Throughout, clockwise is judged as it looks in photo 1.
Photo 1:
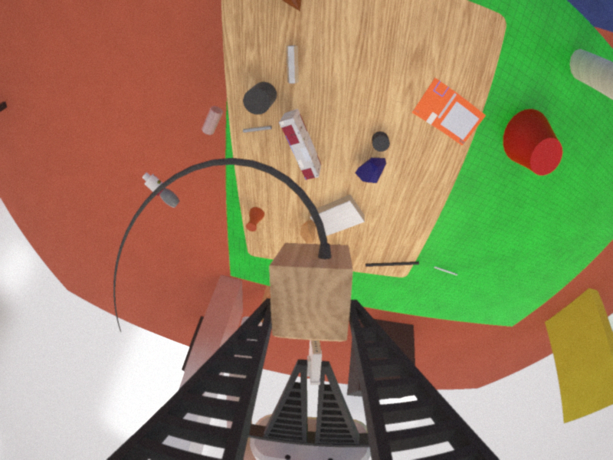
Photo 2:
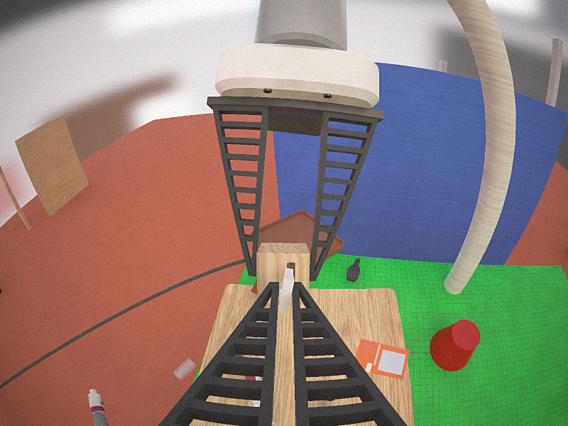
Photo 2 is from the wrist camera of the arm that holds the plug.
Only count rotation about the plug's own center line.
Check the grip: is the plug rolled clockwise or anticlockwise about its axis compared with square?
Anticlockwise

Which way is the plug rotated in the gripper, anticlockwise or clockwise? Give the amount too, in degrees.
10° anticlockwise

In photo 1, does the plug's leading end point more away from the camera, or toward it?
Toward
